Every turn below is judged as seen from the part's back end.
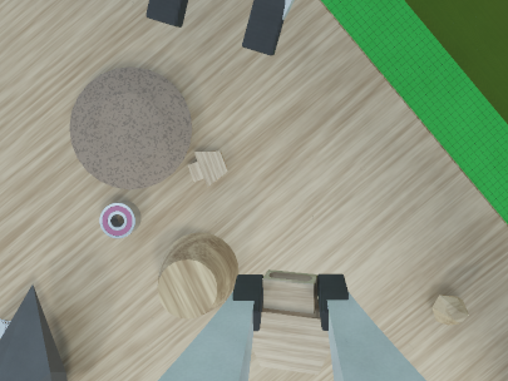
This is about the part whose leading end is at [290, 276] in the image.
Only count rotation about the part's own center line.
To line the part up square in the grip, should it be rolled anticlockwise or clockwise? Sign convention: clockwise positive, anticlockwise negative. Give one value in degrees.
+12.4
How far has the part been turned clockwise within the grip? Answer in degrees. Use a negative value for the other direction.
-12.4
